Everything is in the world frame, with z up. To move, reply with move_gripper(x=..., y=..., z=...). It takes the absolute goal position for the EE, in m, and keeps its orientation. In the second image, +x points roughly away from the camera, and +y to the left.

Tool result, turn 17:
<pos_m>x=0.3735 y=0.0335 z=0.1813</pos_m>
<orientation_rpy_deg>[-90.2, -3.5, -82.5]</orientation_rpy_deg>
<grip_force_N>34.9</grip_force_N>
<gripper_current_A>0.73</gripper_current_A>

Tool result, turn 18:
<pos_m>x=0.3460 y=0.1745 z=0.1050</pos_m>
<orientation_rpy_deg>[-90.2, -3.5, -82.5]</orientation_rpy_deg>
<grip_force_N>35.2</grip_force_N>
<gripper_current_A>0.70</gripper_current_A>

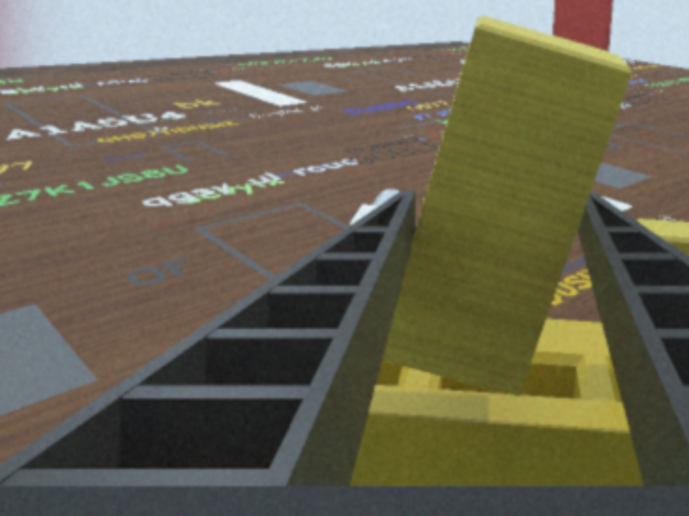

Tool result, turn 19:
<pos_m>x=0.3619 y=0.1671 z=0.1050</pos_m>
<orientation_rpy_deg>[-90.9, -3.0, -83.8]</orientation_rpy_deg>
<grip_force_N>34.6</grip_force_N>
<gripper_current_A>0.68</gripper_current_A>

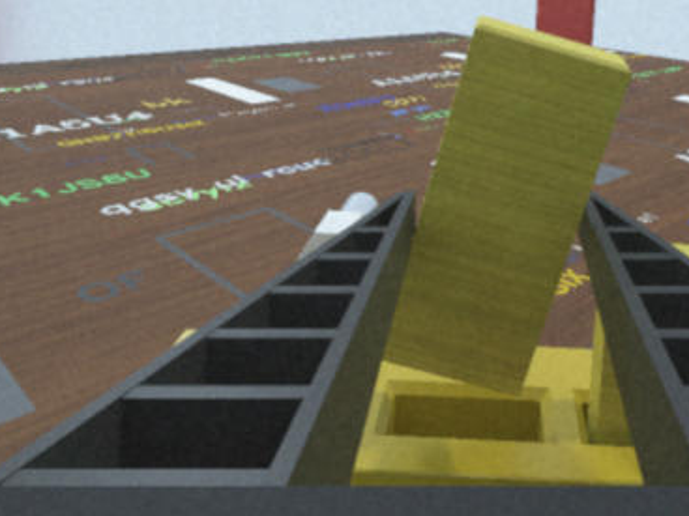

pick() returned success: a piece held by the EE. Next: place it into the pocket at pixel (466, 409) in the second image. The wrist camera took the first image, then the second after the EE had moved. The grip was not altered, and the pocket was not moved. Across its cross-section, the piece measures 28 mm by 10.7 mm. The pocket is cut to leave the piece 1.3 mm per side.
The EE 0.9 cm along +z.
move_gripper(x=0.3619, y=0.1671, z=0.1140)

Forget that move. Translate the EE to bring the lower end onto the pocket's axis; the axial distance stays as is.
move_gripper(x=0.3622, y=0.1634, z=0.1050)

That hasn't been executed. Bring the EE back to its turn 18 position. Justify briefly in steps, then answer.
Now at x=0.3619 y=0.1671 z=0.1050
Move by x=-0.0159 y=0.0074 z=0.0000
x: 0.3619 - 0.0159 = 0.3460
y: 0.1671 + 0.0074 = 0.1745
z: 0.1050 + 0.0000 = 0.1050
=> move_gripper(x=0.3460, y=0.1745, z=0.1050)
